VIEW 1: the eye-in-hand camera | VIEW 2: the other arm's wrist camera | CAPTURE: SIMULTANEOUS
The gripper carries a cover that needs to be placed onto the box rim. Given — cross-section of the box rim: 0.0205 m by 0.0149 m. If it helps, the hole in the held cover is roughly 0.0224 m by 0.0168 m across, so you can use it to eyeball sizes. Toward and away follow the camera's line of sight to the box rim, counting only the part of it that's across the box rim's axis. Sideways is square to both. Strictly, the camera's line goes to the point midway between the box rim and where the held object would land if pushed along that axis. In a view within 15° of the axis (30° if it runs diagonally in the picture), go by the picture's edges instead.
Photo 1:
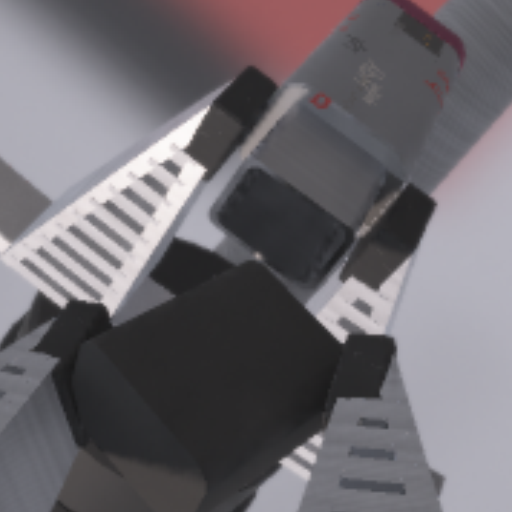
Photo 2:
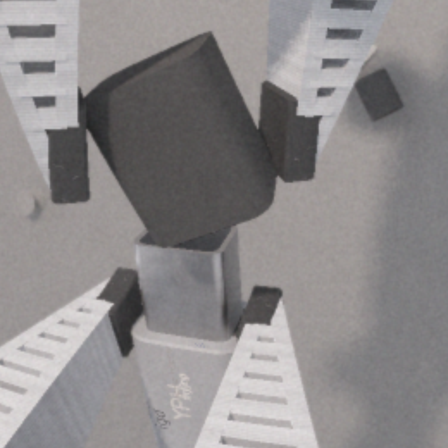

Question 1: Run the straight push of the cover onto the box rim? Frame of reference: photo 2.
Not yet. Swing the cover's rear end 24° right and 3° away from the camera, pivoting on its leading end. Turn it 6° clockwise, as seen from its rear end. Shift the cover 7 mm left and 12 mm away from the camera. Then push it straight on.

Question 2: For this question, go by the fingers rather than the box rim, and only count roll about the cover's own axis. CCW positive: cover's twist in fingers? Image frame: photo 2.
-31°
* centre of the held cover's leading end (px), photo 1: (286, 345)
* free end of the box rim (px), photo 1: (279, 226)
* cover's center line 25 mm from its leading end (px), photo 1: (159, 422)
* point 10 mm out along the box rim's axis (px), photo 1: (257, 260)
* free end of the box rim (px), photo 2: (186, 234)
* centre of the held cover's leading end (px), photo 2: (218, 206)
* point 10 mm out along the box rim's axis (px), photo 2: (182, 192)
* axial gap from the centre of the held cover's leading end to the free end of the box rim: 11 mm
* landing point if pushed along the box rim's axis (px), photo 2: (221, 259)
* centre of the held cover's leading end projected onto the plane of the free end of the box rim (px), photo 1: (308, 303)
